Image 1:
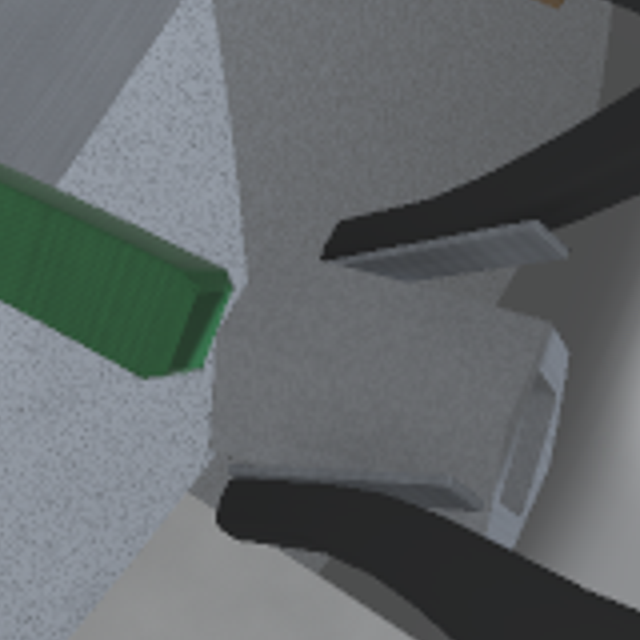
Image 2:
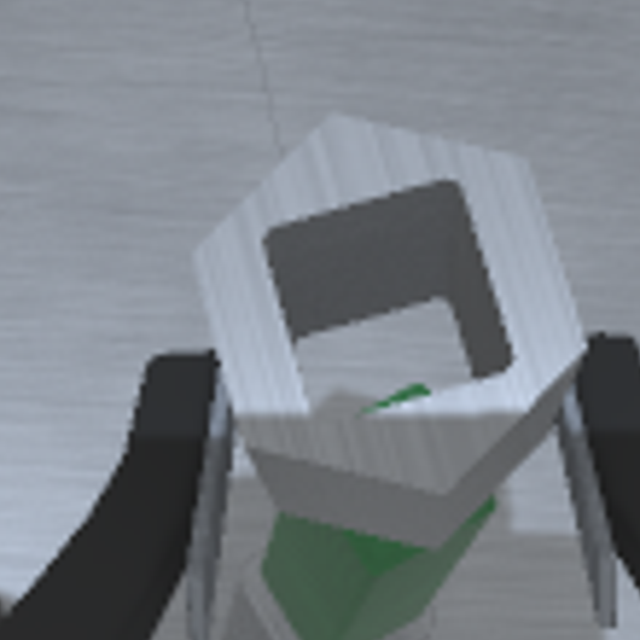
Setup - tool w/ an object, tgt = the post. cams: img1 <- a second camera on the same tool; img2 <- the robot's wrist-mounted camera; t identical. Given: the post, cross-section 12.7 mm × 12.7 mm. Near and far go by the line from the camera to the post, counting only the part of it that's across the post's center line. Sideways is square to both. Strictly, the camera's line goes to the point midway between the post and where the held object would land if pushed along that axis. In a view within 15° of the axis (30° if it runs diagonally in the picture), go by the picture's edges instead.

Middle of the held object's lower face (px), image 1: [260, 360]
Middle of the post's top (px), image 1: [200, 331]
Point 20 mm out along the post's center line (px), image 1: [356, 417]
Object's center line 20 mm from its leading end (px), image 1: [425, 411]
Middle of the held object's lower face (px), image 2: [391, 396]
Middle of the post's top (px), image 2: [400, 470]
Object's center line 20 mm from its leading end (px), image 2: [389, 340]
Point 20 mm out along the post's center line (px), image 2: [442, 386]
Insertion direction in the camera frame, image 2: [-0.10, 0.39, 0.92]
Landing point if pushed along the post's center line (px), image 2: [381, 421]
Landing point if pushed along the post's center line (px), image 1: [214, 335]
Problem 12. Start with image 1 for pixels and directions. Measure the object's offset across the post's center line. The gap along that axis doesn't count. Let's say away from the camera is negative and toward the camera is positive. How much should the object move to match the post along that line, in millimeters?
+4.4 mm
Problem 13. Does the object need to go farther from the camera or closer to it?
Closer to the camera, by 4.4 mm.
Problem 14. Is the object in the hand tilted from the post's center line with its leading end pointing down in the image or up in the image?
Down
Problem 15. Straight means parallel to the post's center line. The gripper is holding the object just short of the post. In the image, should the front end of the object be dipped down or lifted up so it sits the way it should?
up
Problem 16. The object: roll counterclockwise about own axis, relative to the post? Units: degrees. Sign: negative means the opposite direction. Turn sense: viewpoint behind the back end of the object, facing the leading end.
-15
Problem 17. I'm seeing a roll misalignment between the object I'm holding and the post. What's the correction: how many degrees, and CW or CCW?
15° CCW
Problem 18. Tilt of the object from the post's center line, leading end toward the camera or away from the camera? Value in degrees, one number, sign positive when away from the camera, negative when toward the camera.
6
